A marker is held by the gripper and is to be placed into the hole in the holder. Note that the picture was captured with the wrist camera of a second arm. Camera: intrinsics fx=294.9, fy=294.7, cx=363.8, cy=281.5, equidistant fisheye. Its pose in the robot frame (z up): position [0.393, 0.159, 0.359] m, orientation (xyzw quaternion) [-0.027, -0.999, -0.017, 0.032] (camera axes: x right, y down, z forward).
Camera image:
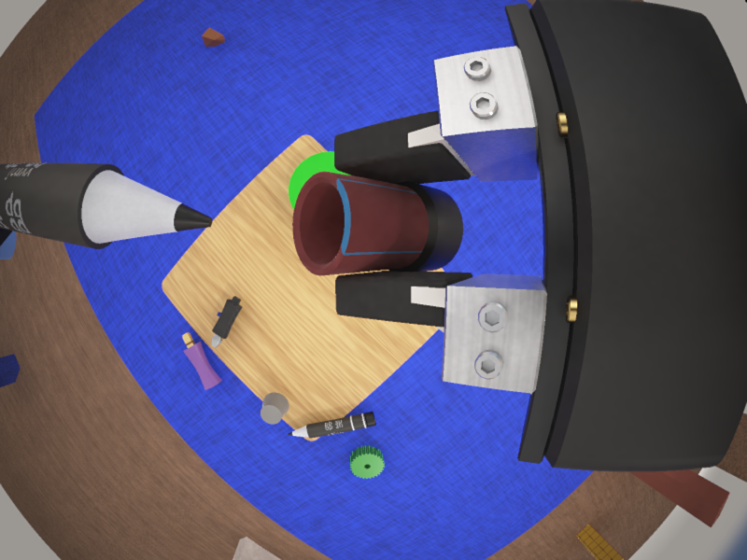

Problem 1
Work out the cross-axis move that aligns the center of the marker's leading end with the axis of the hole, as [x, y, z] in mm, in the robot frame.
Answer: [-0.1, 0.1, 0.2]
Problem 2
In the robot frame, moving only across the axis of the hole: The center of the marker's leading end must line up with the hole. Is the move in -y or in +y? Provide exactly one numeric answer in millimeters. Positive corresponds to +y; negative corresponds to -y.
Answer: 0
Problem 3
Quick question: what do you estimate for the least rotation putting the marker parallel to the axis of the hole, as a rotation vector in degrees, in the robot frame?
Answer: [-9, -29, 13]
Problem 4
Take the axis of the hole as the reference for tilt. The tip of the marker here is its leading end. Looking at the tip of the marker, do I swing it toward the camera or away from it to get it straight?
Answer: Away
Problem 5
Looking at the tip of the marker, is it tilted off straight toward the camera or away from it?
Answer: Toward
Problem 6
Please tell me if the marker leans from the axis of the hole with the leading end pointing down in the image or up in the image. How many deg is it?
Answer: 9.3° down
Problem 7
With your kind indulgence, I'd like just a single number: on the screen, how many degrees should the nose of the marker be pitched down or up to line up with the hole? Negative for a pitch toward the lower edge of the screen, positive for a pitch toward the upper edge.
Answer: +9.3°
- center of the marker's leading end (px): (210, 222)
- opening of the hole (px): (316, 223)
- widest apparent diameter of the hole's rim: 83 px
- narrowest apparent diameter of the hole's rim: 45 px
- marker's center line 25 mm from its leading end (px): (107, 207)
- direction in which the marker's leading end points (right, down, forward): [0.96, 0.17, 0.20]
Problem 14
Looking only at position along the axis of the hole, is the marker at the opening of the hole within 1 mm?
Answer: no
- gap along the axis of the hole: 23 mm
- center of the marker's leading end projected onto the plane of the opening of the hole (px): (315, 222)
